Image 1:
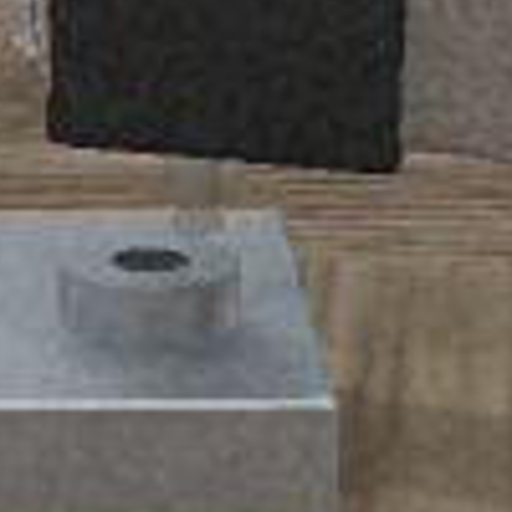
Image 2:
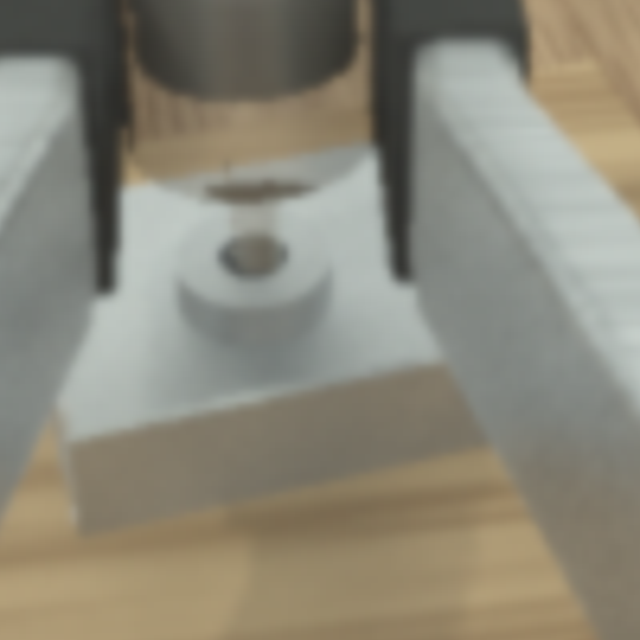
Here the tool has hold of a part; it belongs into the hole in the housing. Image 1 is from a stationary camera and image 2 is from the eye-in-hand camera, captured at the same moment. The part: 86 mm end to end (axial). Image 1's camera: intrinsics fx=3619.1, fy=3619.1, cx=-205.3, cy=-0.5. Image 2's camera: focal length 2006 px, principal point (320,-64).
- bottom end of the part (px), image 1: (199,229)
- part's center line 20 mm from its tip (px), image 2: (247,59)
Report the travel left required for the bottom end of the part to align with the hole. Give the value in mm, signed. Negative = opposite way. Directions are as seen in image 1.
4
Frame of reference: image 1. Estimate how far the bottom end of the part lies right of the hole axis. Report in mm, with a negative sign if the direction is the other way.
4
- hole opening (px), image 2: (253,255)
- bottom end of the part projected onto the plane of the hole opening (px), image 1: (199,261)
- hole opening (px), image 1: (149,260)
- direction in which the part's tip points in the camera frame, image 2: [0.03, 0.91, 0.42]
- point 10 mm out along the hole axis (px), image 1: (149,135)
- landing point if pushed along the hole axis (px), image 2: (259,283)
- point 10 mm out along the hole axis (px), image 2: (249,166)
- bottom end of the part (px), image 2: (258,260)
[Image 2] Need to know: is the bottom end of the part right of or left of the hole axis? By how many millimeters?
0 mm
